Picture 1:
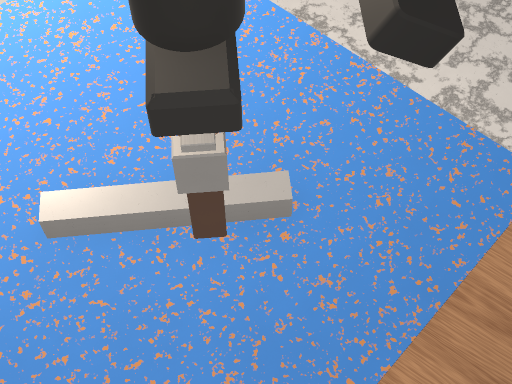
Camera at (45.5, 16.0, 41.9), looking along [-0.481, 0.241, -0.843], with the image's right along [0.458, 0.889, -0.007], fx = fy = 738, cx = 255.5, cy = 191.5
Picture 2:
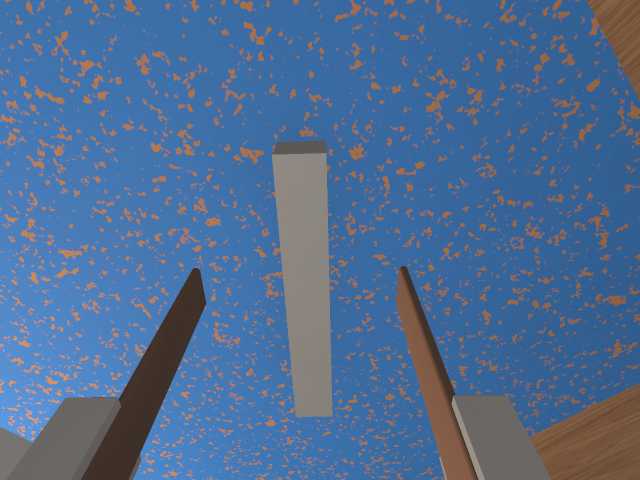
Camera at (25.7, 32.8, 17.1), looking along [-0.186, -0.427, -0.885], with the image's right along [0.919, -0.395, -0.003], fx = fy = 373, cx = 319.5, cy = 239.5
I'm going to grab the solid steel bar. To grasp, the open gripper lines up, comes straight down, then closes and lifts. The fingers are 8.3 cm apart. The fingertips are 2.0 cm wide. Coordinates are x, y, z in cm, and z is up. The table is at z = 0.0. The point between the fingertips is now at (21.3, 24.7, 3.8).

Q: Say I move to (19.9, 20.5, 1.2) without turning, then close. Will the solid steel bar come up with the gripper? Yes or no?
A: Yes

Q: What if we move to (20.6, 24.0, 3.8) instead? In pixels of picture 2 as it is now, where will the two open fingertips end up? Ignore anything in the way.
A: (198, 303) and (386, 301)

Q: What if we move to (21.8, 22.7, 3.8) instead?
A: (236, 316) and (421, 315)
